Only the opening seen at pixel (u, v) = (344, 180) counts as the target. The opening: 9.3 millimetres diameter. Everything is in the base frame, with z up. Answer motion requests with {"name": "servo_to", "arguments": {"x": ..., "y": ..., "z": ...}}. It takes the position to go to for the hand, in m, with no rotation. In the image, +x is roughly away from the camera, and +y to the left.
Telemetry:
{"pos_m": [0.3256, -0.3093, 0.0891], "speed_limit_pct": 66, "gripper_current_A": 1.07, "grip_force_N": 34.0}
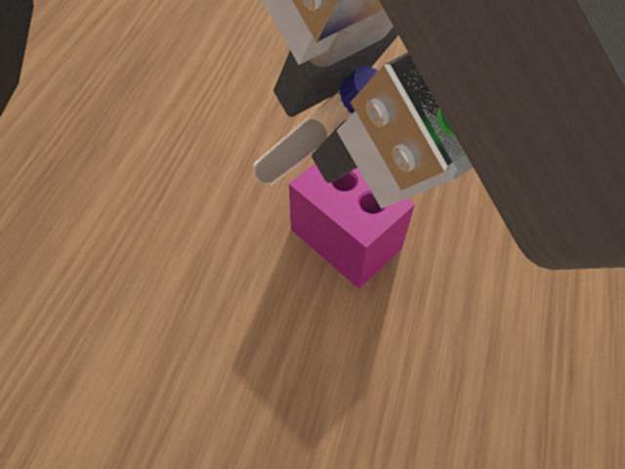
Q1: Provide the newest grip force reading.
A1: 34.0 N
